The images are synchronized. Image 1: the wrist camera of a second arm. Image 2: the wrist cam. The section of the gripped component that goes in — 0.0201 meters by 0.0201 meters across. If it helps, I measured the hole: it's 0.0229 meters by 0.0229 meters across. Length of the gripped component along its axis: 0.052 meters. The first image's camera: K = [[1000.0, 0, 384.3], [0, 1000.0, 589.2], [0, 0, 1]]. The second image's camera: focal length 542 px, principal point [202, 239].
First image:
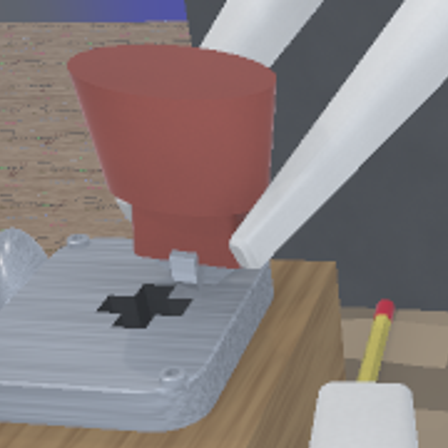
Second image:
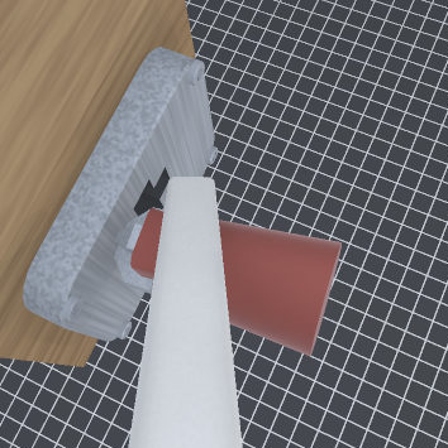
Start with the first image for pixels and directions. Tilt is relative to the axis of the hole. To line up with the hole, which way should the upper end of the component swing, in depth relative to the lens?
Away from the lens
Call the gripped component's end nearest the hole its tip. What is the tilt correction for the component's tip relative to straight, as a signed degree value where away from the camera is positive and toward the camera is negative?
-8°
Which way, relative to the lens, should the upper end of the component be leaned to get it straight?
Away from the lens
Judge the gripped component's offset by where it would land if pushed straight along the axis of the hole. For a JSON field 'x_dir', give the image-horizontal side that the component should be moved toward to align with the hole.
left
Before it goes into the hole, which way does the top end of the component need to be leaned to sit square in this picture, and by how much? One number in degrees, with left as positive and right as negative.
2°
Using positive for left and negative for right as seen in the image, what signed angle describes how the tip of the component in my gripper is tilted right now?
2°
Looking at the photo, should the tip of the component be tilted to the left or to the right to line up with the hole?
To the right.
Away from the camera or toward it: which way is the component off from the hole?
away
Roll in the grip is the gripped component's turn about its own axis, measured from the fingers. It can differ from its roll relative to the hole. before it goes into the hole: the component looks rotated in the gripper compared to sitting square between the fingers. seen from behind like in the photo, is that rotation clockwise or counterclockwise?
counterclockwise
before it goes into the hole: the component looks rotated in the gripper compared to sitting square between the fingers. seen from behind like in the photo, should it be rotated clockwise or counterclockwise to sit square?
clockwise
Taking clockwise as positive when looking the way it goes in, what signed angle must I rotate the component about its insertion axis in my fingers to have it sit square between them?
24°
